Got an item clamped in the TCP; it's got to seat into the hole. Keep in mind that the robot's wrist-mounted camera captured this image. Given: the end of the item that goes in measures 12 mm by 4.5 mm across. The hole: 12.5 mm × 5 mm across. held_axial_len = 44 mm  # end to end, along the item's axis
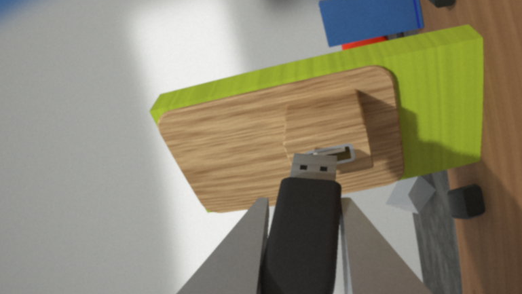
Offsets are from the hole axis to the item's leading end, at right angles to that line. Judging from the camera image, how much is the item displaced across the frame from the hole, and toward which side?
4.2 mm toward the left

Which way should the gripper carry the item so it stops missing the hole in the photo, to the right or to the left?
It should carry it to the right.

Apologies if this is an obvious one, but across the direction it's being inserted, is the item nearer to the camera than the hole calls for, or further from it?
nearer

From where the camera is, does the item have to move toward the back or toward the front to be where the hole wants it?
back

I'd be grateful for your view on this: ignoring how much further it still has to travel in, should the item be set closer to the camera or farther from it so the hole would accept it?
farther

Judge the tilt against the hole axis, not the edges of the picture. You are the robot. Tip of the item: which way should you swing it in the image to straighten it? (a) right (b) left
b

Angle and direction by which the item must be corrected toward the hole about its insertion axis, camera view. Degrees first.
14° counterclockwise

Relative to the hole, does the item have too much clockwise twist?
Yes.
